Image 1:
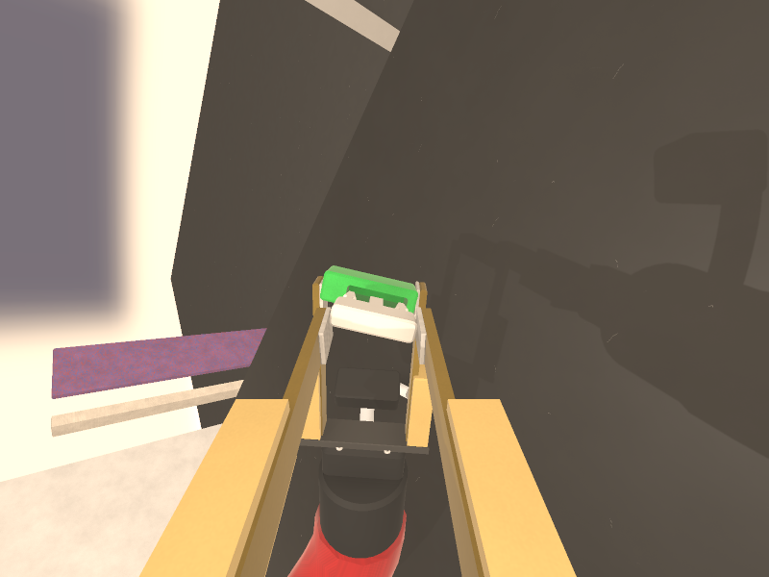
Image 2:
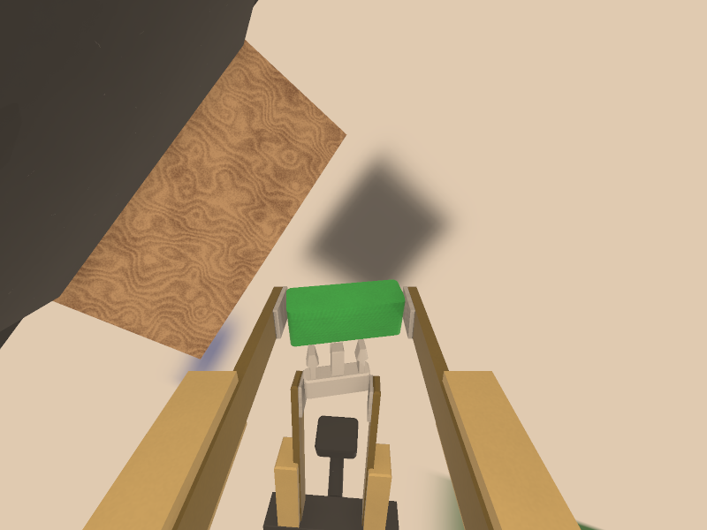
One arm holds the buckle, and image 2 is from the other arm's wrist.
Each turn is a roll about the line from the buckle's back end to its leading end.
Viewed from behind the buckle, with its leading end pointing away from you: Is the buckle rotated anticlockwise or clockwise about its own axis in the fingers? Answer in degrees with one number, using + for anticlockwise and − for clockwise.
-13
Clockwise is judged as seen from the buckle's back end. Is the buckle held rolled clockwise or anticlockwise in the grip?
clockwise
